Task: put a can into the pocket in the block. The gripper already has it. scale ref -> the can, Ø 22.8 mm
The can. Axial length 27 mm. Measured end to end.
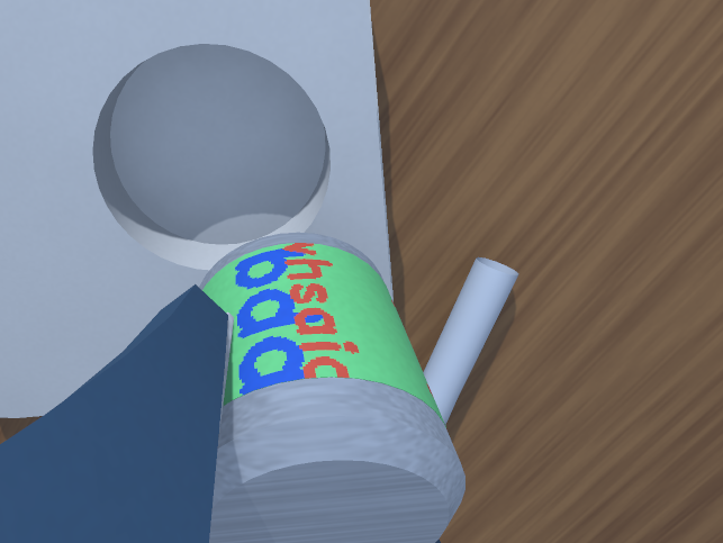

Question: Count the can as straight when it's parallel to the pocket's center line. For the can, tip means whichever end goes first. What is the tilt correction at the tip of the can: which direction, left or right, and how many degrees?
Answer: Right, 6.1°
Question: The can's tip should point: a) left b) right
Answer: b
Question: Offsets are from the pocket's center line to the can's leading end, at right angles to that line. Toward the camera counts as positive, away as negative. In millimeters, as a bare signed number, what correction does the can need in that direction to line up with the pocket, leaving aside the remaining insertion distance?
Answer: 13
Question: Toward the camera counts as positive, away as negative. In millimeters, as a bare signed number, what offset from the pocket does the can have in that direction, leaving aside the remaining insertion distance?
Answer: -13
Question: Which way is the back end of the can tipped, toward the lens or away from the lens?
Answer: Away from the lens
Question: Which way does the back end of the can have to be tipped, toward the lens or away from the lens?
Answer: Toward the lens
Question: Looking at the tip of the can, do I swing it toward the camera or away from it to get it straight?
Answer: Away
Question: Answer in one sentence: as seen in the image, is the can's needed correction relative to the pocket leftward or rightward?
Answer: Its needed correction is leftward.
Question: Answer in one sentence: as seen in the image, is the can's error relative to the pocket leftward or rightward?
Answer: Its error is rightward.
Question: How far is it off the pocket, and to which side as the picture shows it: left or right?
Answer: 11 mm to the right
